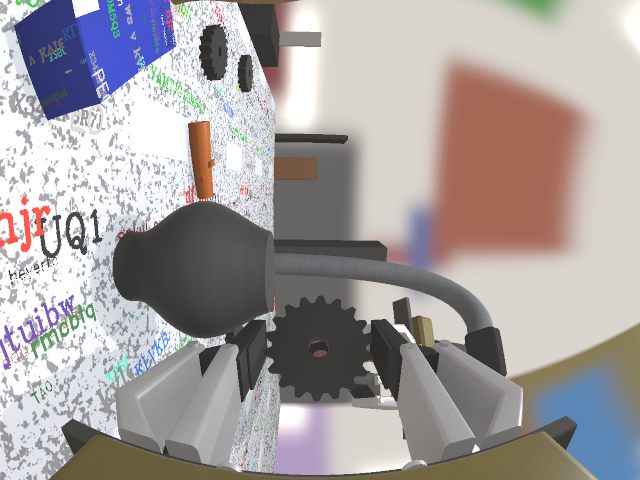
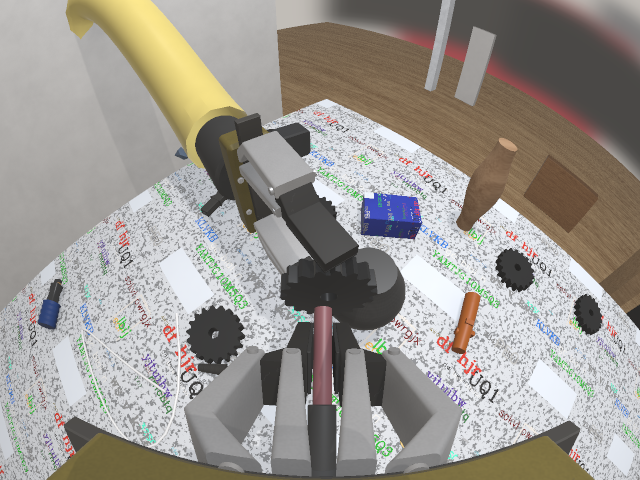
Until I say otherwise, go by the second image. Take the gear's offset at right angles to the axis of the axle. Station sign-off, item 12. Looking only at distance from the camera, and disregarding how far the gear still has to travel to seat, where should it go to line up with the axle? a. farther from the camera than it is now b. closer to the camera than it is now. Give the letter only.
b
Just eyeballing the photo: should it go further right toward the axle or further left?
It should go further left.
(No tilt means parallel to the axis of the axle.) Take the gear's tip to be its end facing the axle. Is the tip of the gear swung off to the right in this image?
Yes.
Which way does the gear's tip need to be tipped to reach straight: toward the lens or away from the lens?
Away from the lens, by 5°.
